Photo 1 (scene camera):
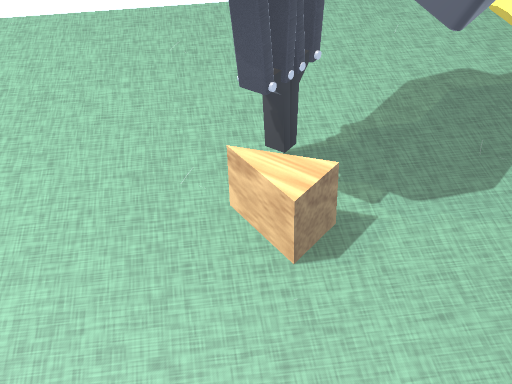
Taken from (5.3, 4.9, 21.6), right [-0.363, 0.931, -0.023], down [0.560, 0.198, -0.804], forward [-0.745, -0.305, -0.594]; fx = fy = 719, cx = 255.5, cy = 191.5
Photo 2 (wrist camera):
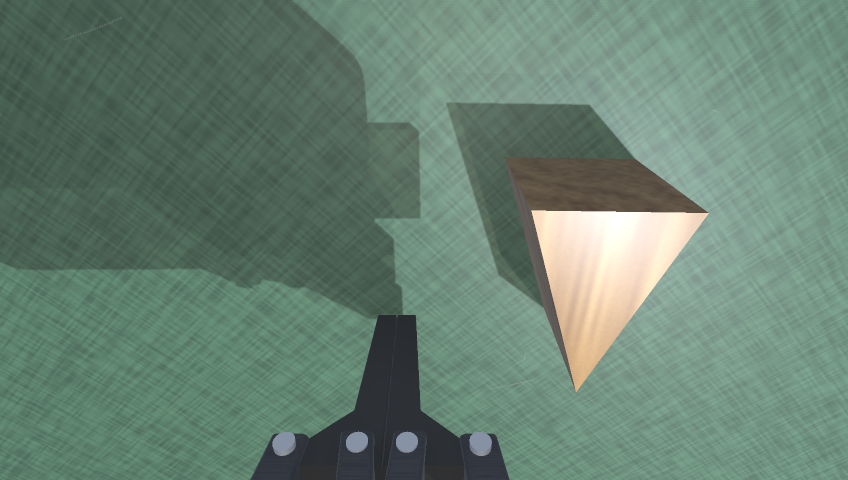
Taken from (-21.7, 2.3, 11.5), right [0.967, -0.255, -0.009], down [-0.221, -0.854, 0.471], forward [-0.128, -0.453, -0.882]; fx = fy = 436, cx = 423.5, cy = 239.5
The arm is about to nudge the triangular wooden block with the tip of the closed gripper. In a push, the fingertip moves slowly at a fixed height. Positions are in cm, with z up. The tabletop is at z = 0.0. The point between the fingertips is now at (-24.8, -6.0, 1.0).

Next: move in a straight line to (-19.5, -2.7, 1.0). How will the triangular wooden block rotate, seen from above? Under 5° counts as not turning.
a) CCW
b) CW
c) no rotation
b

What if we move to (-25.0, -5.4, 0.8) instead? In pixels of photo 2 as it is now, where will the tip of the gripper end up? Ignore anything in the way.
(387, 313)
